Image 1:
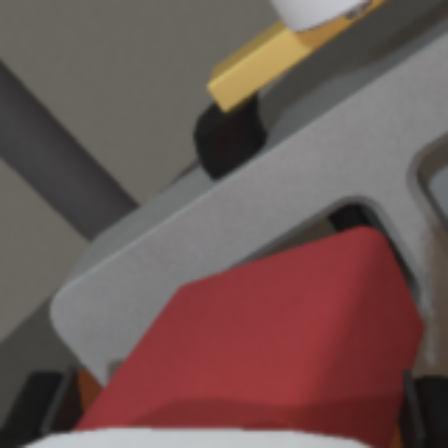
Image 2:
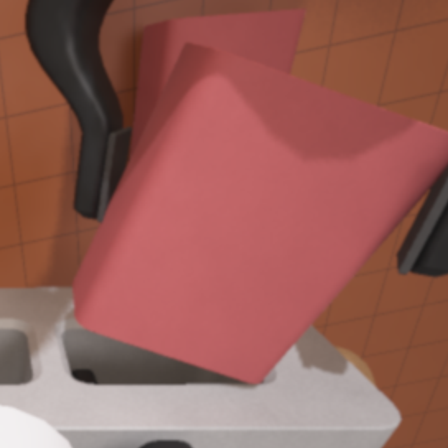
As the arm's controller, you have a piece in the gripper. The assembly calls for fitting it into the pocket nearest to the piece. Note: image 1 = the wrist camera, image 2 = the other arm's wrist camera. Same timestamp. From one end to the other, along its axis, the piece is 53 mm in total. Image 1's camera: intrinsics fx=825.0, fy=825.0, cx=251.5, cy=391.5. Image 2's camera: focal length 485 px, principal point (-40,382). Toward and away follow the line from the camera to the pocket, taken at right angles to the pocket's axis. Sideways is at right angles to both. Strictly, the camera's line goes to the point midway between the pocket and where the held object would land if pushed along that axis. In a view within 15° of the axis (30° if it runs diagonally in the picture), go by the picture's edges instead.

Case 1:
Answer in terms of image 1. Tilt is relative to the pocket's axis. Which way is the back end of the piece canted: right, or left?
It's canted left.

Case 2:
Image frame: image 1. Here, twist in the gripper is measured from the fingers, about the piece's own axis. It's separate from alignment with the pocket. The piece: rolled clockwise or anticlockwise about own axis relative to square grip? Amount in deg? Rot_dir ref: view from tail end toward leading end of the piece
Anticlockwise, 27°

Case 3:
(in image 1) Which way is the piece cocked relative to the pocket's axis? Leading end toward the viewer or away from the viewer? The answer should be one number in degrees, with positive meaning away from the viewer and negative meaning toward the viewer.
-9

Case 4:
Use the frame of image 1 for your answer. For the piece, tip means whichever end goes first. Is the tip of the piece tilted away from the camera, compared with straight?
No

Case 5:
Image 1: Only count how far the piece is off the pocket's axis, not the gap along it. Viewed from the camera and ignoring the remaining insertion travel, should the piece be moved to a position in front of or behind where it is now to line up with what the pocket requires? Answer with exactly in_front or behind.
behind

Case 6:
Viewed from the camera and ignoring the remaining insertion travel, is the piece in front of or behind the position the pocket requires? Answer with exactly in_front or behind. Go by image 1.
in_front

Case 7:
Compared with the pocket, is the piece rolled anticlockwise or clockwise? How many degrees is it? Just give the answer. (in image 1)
Clockwise, 8°

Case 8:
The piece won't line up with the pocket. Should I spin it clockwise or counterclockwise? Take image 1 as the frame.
Spin it 8° counterclockwise.
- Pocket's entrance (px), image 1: (295,311)
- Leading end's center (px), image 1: (294,313)
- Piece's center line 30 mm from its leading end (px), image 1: (243,410)
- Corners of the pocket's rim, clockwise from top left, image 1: (164,318), (363,196), (431,304), (237,410)
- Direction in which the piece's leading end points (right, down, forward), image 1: [0.31, -0.61, 0.73]
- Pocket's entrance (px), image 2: (158,348)
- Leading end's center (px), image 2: (161,329)
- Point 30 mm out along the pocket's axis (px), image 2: (190,235)
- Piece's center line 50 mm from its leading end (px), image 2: (306,103)
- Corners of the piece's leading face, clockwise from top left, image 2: (71,277), (233,331), (266,388), (74,326)
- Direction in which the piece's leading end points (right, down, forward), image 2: [-0.27, 0.74, 0.61]
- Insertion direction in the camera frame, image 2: [0.02, 0.78, 0.62]
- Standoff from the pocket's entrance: 7.6 mm
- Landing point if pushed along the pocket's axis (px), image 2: (154,354)
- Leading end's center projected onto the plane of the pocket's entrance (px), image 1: (295,296)
